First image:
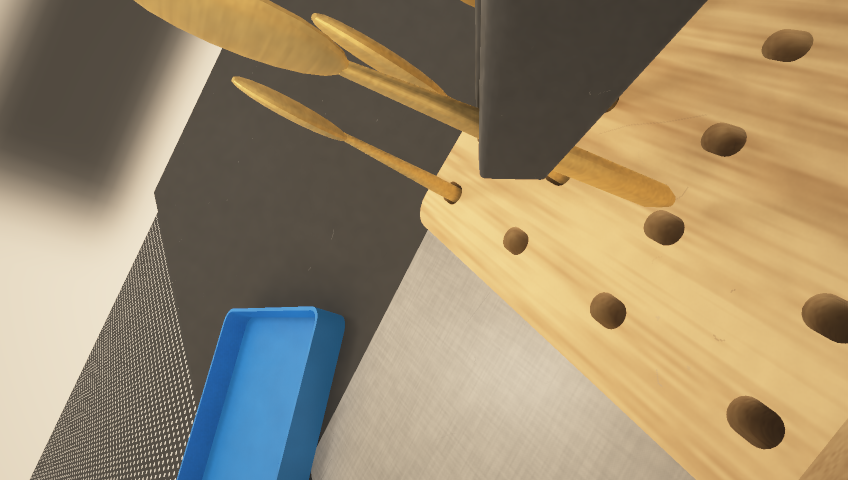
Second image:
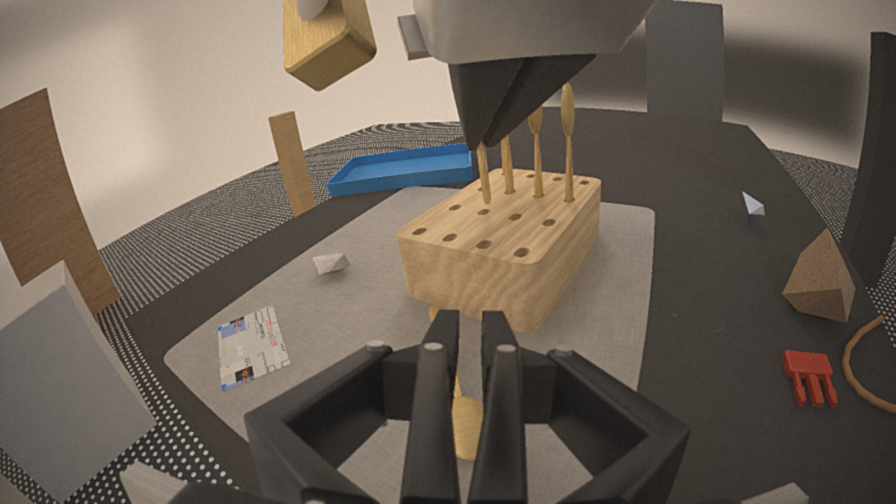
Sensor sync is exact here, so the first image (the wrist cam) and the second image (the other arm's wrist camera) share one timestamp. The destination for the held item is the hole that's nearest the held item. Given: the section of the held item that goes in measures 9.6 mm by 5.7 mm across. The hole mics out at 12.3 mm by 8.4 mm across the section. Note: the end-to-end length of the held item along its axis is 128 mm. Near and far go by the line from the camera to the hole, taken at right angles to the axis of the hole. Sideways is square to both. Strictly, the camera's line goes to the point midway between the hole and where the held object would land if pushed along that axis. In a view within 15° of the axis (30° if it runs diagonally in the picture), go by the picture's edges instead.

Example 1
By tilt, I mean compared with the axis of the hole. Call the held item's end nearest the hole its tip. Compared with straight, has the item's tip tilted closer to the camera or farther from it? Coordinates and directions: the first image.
Closer to the camera.

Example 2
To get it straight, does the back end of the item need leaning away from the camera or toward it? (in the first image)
Toward the camera

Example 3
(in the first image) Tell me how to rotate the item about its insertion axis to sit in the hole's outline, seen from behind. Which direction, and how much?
Clockwise, 22 degrees

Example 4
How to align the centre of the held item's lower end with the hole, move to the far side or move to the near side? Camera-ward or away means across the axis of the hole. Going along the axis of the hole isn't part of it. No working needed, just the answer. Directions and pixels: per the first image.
Far side

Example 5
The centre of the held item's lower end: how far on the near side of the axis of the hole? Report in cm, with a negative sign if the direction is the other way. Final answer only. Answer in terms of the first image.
+0.19

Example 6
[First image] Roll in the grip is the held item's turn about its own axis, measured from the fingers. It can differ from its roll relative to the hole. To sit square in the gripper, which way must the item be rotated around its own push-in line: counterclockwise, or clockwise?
It must be rotated counterclockwise, by 26 degrees.

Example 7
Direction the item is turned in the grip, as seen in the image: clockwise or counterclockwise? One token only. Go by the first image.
clockwise

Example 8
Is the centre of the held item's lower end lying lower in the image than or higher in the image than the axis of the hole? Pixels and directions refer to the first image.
Higher

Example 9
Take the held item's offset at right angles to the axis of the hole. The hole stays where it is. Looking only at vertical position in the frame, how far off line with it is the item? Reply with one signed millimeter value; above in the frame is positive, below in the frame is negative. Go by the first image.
+6.0 mm

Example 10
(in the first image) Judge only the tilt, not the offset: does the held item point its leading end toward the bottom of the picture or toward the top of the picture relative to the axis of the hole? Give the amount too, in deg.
9° up

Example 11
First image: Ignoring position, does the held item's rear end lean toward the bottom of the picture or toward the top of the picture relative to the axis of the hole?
Down
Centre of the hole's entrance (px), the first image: (663, 227)
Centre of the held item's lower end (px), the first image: (666, 200)
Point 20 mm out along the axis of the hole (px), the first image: (621, 199)
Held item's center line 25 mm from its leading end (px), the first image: (590, 169)
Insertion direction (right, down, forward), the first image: [0.75, 0.32, 0.57]
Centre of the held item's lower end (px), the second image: (487, 203)
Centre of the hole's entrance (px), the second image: (483, 211)
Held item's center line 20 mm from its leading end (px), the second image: (484, 177)
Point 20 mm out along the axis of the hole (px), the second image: (481, 187)
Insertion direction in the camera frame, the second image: [0.12, 0.87, 0.48]
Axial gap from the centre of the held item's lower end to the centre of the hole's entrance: 0.85 cm
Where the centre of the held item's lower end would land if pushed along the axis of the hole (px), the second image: (488, 214)
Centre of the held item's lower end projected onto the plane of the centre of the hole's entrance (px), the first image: (683, 212)

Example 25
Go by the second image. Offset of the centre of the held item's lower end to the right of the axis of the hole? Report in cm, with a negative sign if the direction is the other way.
+0.36
